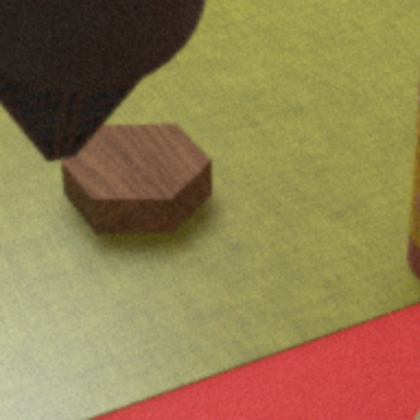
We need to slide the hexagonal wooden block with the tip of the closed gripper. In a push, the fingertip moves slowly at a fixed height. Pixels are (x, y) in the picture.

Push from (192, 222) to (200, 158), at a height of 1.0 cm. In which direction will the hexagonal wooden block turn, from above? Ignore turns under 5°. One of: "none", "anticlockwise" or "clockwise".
anticlockwise
